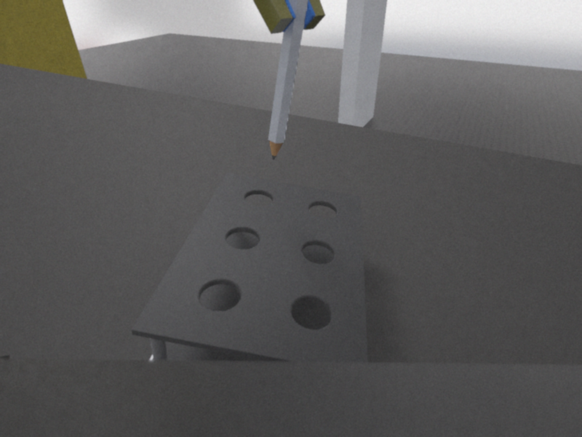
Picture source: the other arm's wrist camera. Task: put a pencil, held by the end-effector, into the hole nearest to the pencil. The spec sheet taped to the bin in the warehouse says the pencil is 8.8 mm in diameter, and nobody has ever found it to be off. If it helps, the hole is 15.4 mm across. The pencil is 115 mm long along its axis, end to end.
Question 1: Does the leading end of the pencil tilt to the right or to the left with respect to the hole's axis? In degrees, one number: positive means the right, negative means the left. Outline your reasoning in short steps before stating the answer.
Leading end at [273, 159]
50 mm back along its center line: [289, 53]
If it were straight, that would be at [284, 53]
The difference has a component of 5.3 px to the right
At about 2.37 px/mm, that's 5.3 / 2.37 = 2.2 mm
Its rear end leans asin(2.2 / 50) = 3° that way, so its leading end points to the left
=> -3

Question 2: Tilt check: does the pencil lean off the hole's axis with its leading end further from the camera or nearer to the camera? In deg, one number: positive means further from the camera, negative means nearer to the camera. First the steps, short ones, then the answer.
If it were straight, the pencil would be seen about 63° from end-on
It's seen about 64° from end-on
Its rear end leans 64 - 63 = 1° further from the camera, so its leading end points nearer to the camera
=> -1
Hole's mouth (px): [259, 197]
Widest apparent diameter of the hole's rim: 29 px
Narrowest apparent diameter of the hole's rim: 16 px
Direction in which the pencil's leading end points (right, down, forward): [-0.17, 0.81, 0.56]
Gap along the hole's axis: 23.8 mm
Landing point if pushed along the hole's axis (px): [269, 199]
